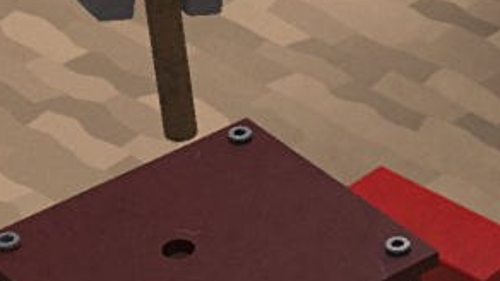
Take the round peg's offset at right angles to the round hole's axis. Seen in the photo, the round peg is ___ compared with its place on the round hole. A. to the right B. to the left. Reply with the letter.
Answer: A
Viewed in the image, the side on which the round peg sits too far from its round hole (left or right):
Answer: Right
